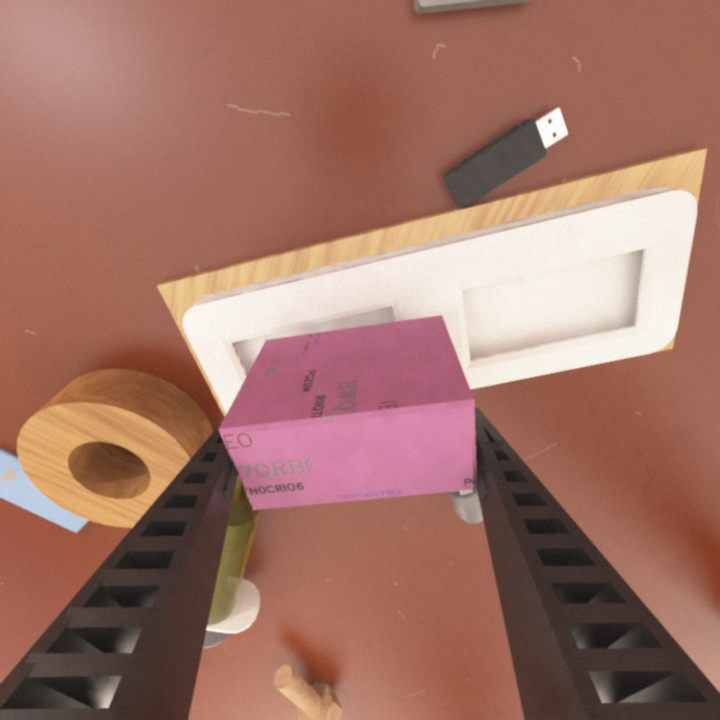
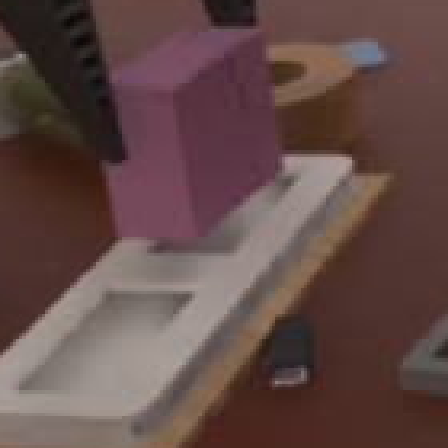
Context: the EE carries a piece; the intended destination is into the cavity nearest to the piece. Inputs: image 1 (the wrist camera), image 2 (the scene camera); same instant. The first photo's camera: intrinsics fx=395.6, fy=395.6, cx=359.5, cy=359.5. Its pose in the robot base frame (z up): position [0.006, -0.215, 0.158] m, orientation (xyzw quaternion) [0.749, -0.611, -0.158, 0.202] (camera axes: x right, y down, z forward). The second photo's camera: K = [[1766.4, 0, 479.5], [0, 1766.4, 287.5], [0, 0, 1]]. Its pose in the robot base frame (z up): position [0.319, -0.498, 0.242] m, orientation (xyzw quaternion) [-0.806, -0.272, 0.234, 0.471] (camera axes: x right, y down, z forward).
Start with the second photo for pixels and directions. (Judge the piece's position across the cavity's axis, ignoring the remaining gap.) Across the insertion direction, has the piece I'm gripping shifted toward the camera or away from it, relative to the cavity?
It has shifted toward the camera.

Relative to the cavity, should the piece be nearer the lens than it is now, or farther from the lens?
Farther

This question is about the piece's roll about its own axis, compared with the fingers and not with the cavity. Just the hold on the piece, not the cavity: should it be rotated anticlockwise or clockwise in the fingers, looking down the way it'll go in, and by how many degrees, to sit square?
Clockwise, 9.7°

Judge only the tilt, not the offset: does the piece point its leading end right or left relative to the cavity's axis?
Left

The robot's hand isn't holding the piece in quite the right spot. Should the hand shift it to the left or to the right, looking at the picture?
It should shift it to the right.

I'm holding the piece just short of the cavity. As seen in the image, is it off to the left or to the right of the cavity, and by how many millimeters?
To the left, 6 mm

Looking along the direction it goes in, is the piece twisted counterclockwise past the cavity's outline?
No.

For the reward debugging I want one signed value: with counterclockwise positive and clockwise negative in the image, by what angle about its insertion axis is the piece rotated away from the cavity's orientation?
-4.0°
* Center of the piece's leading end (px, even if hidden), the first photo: (358, 362)
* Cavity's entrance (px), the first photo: (320, 360)
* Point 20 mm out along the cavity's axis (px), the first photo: (315, 395)
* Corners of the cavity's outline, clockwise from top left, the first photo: (229, 344), (392, 307), (407, 376), (258, 407)
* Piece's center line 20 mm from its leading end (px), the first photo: (356, 399)
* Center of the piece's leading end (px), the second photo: (204, 204)
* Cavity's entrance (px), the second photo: (225, 208)
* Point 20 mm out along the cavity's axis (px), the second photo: (212, 144)
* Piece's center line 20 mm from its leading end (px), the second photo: (192, 136)
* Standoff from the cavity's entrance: 8 mm
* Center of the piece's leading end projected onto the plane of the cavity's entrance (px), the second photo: (209, 228)
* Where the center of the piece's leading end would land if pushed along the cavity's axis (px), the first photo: (358, 350)
